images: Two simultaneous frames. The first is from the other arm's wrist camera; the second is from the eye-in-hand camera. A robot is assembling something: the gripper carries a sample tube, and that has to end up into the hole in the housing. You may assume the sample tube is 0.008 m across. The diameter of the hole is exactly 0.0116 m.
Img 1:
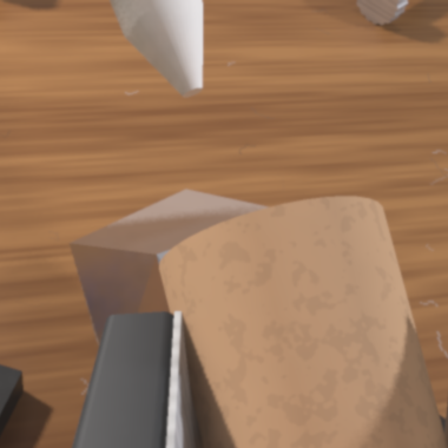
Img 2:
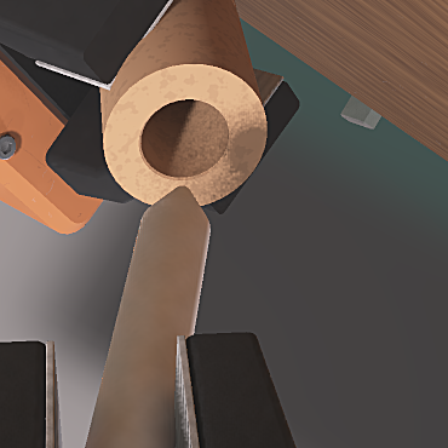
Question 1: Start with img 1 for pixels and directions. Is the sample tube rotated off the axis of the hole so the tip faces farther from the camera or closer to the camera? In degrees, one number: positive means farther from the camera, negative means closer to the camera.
9
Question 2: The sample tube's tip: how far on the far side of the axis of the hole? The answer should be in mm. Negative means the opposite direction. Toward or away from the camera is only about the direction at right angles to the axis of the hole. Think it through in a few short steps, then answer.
Img 1: tip at [192, 92], hole at [271, 242]
Img 2: tip at [182, 192], hole at [185, 141]
Let g be the gap along the axis, d the offset away from img 1's camera, and s the offset to the right in img 1
s ≈ -3.7 mm
In img 1 it looks 15.4 mm out along the axis: 0.97 g - 0.26 d - 0.01 s = 15.4
In img 2 it looks -1.3 mm across the axis (right is positive): 0.92 d + 0.39 s = -1.3
Solving: g = 15.9 mm, d = 0.2 mm
Answer: 0.2
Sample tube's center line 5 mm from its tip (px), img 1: [172, 42]
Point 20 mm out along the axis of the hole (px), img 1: [219, 42]
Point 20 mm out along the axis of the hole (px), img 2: [200, 234]
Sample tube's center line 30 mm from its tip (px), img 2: [146, 366]
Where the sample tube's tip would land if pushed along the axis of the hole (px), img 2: [171, 120]
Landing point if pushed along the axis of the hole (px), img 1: [234, 252]
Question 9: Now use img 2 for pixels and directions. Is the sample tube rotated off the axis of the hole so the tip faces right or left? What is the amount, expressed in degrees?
Right, 11 degrees
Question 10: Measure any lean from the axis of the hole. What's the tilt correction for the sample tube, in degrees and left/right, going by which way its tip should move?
11° left
